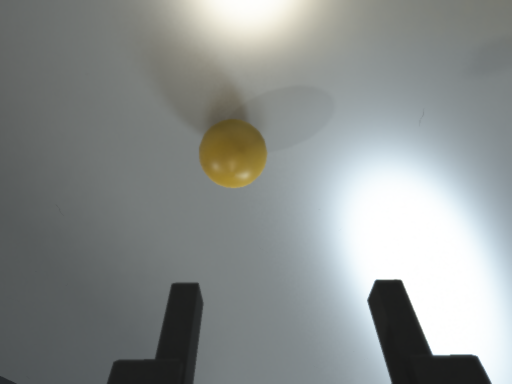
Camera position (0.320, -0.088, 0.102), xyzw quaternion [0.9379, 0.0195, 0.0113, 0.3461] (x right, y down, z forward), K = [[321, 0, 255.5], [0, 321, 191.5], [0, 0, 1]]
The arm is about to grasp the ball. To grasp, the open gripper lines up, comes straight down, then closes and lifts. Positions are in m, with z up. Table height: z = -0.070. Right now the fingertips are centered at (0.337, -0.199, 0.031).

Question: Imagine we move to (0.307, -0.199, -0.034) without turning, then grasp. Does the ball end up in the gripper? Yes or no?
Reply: No

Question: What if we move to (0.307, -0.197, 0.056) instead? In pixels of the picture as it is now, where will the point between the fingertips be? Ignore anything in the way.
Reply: (199, 352)

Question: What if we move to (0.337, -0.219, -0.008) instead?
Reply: (275, 246)

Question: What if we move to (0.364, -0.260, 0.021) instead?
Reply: (321, 338)

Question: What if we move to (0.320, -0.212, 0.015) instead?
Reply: (240, 274)
